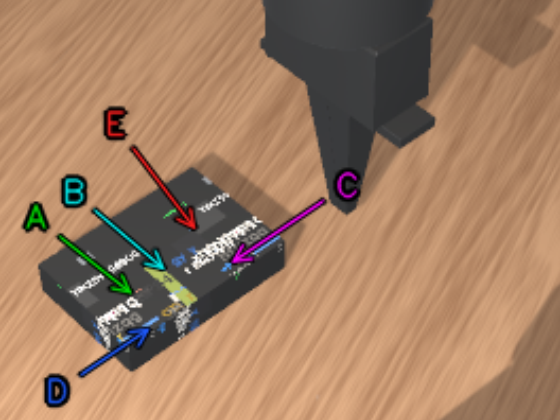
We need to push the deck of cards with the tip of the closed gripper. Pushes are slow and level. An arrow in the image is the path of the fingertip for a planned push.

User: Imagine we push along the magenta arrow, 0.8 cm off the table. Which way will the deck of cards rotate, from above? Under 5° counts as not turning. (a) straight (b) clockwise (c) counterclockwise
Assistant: b
